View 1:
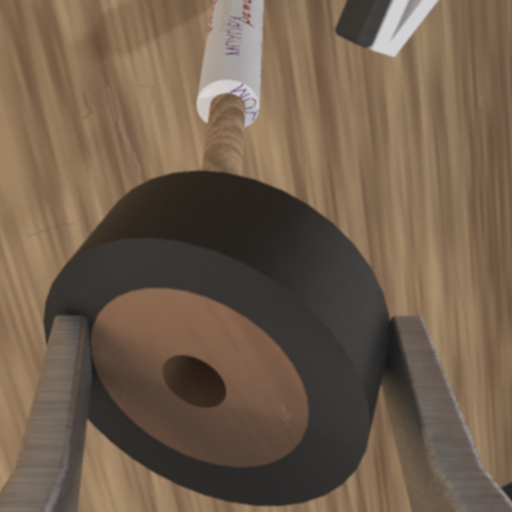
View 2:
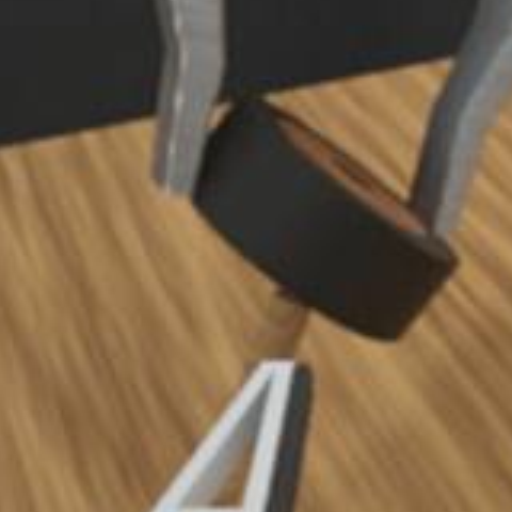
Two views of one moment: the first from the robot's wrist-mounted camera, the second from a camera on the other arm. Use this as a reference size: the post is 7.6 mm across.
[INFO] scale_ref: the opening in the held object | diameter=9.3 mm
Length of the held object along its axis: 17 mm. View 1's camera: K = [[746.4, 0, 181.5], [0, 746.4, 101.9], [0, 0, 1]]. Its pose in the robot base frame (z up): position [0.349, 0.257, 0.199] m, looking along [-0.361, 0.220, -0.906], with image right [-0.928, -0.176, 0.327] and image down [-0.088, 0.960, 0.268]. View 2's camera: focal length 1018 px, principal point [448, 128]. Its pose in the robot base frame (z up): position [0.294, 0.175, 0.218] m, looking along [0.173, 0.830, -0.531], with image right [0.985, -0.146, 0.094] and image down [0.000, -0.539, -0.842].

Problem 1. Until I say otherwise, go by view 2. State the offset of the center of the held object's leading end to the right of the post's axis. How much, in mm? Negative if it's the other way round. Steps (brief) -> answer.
Leading end at [291, 254], post at [293, 298]
Gap along the axis ≈ 7.7 mm
Pushed straight on, it lands at [275, 296]
Its miss has a component of 17.6 px to the left
Scale that way ≈ 5.88 px/mm
Offset = 17.6 / 5.88 = 3.0 mm
=> -3.0
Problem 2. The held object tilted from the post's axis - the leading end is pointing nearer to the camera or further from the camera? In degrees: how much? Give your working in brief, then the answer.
If it were straight, the held object would be seen about 77° from end-on
It's seen about 78° from end-on
Its tail end leans 78 - 77 = 1° further from the camera, so its leading end points nearer to the camera
=> Nearer, 1°
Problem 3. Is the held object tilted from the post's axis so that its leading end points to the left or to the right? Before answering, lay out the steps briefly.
Leading end at [291, 254]
10 mm back along its center line: [327, 208]
If it were straight, that would be at [311, 199]
The difference has a component of 18.1 px to the right
At about 5.97 px/mm, that's 18.1 / 5.97 = 3.0 mm
Its tail end leans asin(3.0 / 10) = 17° that way, so its leading end points to the left
=> Left
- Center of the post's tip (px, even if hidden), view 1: [212, 265]
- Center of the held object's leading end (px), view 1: [234, 299]
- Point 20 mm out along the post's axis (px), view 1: [201, 373]
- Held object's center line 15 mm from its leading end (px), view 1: [199, 371]
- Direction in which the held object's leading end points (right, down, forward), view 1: [0.38, -0.44, 0.81]
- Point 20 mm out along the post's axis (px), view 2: [334, 190]
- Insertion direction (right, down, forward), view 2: [-0.36, 0.93, 0.07]
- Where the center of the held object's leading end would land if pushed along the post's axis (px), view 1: [237, 261]
